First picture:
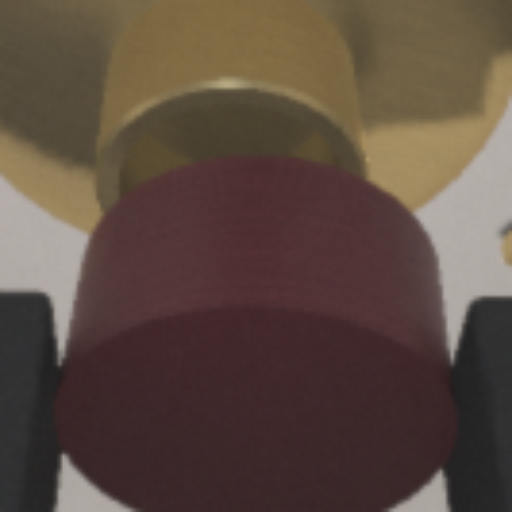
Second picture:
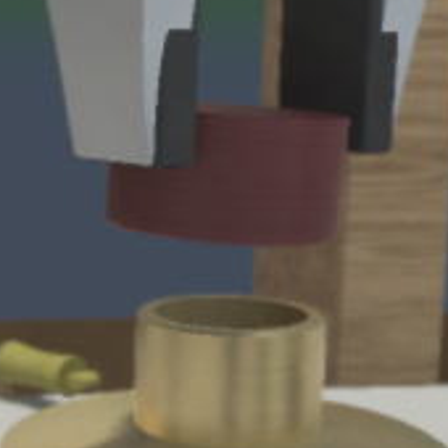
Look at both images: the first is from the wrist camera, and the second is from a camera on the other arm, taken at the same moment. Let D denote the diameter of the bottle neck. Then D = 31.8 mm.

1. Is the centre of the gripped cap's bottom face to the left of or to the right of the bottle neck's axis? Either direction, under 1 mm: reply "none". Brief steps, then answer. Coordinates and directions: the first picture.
Leading end at (260, 288), bottle neck at (231, 190)
Gap along the axis ≈ 14.6 mm
Pushed straight on, it lands at (258, 193)
Its miss has a component of 26.6 px to the right
Scale that way ≈ 8.68 px/mm
Offset = 26.6 / 8.68 = 3.1 mm
Answer: right
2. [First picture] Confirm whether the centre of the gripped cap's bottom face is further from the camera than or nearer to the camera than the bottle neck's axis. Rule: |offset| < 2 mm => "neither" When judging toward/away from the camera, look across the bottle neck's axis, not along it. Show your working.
The first picture: leading end at (260, 288), bottle neck at (231, 190)
The second picture: leading end at (219, 227), bottle neck at (231, 312)
Let g be the gap along the axis, d the offset away from the first picture's camera, and s the offset to the right in the first picture
s ≈ 3.1 mm
In the first picture it looks 10.5 mm out along the axis: 0.69 g + 0.72 d - 0.01 s = 10.5
In the second picture it looks 13.9 mm out along the axis: 0.98 g + 0.13 d - 0.15 s = 13.9
Solving: g = 14.6 mm, d = 0.7 mm
Answer: neither
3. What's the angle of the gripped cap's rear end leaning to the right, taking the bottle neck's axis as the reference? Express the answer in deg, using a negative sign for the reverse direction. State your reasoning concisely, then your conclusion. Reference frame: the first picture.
Leading end at (260, 288)
10 mm back along its center line: (257, 361)
If it were straight, that would be at (262, 363)
The difference has a component of 4.6 px to the left
At about 10.03 px/mm, that's 4.6 / 10.03 = 0.5 mm
Its rear end leans asin(0.5 / 10) = 3° that way, so its leading end points to the right
Answer: -3
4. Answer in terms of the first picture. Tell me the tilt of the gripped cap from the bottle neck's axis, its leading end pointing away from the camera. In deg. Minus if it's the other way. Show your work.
Leading end at (260, 288)
10 mm back along its center line: (257, 361)
If it were straight, that would be at (262, 363)
The difference has a component of 1.7 px nearer to the camera
At about 5.99 px/mm, that's 1.7 / 5.99 = 0.3 mm
Its rear end leans asin(0.3 / 10) = 2° that way, so its leading end points further from the camera
Answer: 2
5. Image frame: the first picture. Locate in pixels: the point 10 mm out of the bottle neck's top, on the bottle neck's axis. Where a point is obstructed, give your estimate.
(231, 254)
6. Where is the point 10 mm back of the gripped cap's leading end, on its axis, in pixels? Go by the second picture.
(225, 167)
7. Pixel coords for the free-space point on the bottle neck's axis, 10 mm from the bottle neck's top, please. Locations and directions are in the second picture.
(233, 253)
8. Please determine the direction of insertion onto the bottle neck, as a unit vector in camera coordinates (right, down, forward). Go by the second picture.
[-0.01, 0.98, 0.21]
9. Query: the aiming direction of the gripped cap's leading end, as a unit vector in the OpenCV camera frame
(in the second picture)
[-0.07, 0.98, 0.20]
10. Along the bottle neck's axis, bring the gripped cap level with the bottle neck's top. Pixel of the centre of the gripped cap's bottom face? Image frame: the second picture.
(216, 314)
